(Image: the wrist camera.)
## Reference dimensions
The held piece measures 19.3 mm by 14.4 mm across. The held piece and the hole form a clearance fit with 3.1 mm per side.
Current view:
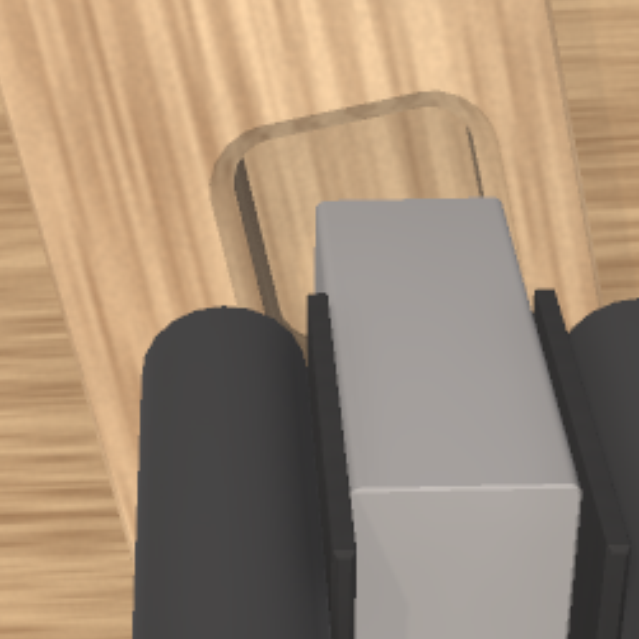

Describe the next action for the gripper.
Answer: Tilt the held piece's rear end 8.7° nearer to the camera, pivoting on its tip. Twist it 12.3° anticlockwise, as seen from its rear end. Then push it straight in.
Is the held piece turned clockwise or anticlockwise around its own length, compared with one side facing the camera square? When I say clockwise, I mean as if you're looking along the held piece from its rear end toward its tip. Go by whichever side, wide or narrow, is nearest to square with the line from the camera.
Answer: Clockwise
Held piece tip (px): x=405, y=304
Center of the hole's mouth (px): x=375, y=269
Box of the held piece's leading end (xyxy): [313, 196, 502, 406]
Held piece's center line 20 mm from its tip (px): x=430, y=452
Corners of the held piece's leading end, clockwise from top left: x=315, y=199, x=502, y=196, x=489, y=402, x=313, y=406
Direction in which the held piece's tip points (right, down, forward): [-0.01, -0.52, 0.86]
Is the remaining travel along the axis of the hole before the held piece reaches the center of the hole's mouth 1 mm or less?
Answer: No
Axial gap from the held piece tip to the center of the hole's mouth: 13 mm
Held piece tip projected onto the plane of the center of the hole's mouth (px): x=396, y=246
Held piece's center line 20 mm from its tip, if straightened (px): x=421, y=416
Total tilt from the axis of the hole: 8.8°
